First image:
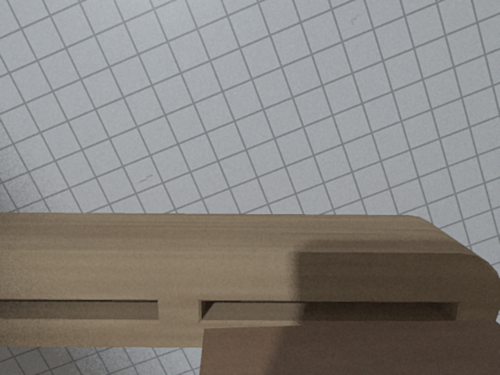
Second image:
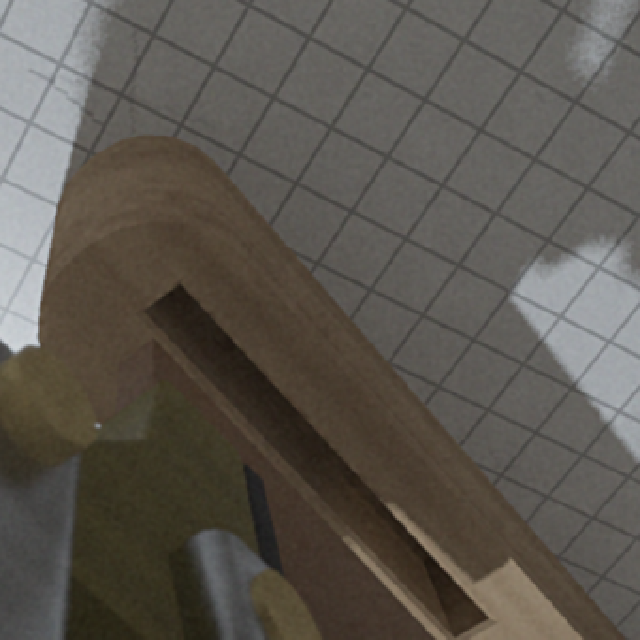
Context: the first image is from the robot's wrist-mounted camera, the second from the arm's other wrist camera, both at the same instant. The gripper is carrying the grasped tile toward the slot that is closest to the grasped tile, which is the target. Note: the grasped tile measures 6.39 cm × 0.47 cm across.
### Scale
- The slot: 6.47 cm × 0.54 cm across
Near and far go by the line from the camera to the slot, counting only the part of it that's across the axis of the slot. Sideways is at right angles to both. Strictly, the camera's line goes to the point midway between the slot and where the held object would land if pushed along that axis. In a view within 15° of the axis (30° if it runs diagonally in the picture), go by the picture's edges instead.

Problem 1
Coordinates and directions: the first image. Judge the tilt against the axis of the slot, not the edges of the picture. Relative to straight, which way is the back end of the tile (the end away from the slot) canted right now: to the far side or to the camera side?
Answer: Far side

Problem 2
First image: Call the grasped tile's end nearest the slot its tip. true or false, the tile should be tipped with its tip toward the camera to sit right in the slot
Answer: false

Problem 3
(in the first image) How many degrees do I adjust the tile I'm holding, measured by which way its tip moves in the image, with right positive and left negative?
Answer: 3°

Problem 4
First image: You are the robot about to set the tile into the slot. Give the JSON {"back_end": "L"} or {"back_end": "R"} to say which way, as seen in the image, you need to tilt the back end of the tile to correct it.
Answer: {"back_end": "L"}

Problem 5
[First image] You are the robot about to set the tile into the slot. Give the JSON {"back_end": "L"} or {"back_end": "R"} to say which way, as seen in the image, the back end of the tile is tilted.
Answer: {"back_end": "R"}

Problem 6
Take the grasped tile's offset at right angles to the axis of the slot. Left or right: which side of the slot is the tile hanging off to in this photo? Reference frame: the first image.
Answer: right

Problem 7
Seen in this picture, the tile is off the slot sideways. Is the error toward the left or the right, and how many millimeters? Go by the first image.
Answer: Toward the right, 2.8 mm

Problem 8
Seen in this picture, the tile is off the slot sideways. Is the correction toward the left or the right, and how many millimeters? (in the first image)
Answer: Toward the left, 2.8 mm

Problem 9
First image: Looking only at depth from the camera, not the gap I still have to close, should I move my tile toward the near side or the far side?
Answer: Toward the far side.
